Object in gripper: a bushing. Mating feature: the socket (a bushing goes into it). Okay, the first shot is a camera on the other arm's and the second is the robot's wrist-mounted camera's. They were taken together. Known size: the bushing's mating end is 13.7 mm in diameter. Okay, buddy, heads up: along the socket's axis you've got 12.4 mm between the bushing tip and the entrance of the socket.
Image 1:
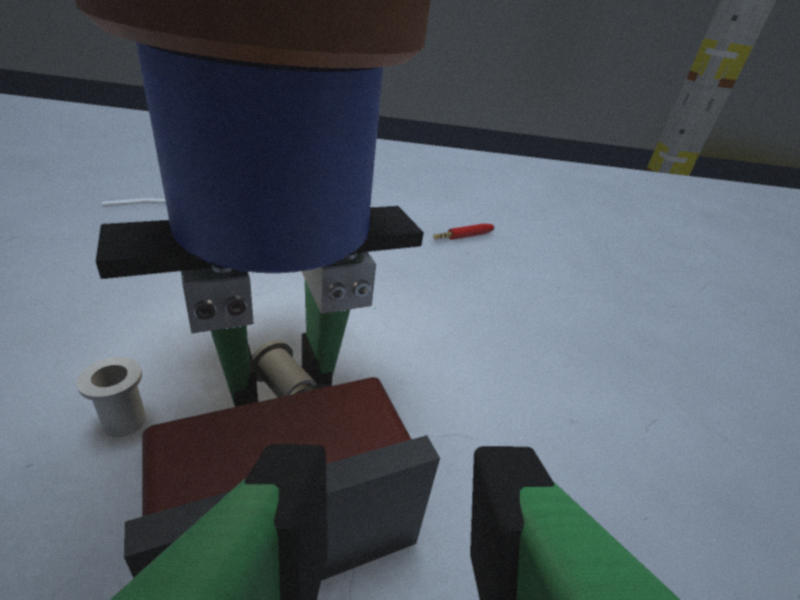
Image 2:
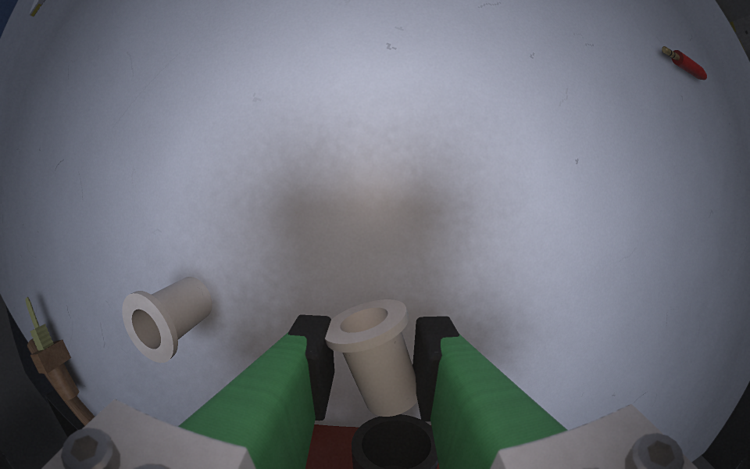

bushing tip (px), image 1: (301, 395)
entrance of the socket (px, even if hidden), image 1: (313, 408)
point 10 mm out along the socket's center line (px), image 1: (305, 388)
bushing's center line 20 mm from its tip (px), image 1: (273, 363)
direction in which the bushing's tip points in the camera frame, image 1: [0.66, 0.50, -0.56]
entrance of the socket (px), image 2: (396, 443)
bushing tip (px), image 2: (392, 396)
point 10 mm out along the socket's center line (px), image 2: (398, 418)
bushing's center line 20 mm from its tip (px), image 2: (367, 330)
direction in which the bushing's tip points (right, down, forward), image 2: [0.29, 0.94, 0.15]
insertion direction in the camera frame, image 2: [-0.01, 0.99, 0.16]
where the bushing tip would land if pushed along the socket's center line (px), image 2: (390, 428)
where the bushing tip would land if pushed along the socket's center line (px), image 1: (309, 420)
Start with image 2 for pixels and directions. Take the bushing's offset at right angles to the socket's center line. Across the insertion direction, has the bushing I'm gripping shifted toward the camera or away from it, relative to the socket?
It has shifted away from the camera.
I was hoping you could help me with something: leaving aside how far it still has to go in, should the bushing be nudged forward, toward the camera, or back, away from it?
forward
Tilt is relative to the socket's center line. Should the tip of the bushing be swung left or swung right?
It should be swung left.
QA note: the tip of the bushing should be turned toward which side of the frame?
Left
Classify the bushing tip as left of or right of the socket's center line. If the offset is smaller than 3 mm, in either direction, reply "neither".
neither
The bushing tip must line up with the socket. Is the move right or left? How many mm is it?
right, 2 mm
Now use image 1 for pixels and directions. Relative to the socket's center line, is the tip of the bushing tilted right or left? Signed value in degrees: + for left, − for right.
-17.3
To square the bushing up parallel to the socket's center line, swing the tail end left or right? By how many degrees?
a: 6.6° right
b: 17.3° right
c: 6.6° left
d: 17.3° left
b
